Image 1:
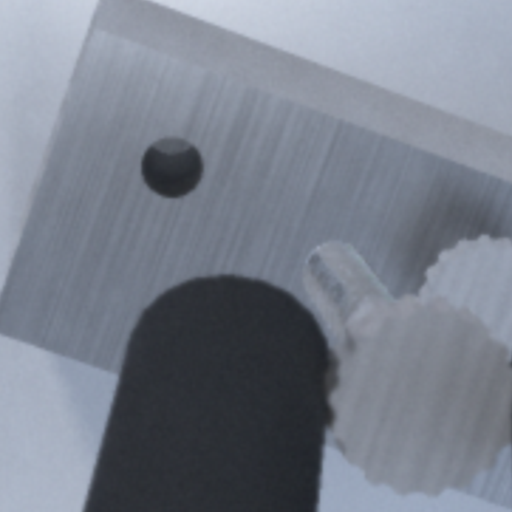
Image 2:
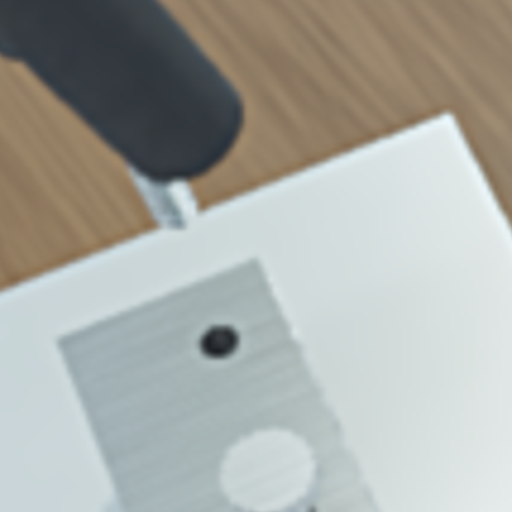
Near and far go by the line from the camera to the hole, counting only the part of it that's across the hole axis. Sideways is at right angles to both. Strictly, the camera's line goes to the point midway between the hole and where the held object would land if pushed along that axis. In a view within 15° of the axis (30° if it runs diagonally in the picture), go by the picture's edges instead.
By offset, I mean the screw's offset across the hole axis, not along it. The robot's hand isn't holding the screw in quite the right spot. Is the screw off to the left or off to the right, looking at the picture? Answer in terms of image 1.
It's off to the right.
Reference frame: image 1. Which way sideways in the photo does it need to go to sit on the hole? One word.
left
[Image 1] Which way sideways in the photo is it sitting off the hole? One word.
right
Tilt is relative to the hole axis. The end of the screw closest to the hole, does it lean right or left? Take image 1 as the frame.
It leans left.
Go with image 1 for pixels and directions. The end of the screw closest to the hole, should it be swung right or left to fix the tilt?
It should be swung right.
